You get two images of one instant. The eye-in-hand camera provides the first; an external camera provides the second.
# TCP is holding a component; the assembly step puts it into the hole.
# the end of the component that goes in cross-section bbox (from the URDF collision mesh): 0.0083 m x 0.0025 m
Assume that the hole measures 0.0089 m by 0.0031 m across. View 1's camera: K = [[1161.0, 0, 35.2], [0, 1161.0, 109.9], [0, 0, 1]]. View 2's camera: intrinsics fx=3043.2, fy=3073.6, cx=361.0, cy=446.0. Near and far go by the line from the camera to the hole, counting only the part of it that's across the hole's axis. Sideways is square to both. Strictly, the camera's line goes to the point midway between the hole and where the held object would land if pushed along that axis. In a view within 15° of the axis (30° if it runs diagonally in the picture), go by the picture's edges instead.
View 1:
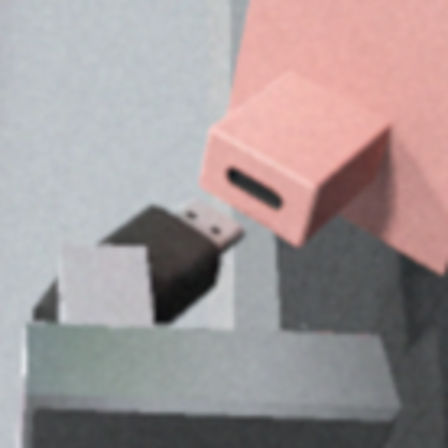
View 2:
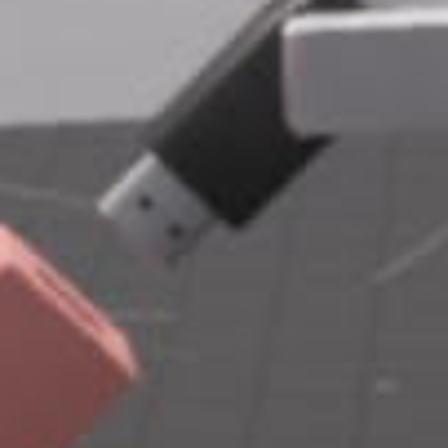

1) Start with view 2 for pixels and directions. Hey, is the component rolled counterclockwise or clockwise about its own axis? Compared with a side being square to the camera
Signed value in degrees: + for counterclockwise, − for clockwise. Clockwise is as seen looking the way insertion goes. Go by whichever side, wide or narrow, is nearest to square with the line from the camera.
18
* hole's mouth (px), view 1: (254, 188)
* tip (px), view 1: (218, 217)
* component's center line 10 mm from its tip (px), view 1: (167, 257)
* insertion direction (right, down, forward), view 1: [0.68, -0.42, 0.60]
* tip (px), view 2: (132, 239)
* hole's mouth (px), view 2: (69, 300)
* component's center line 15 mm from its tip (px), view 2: (254, 117)
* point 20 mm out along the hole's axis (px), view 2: (233, 139)
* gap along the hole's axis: 7.7 mm
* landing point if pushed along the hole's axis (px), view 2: (69, 300)
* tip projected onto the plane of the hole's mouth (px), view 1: (253, 188)
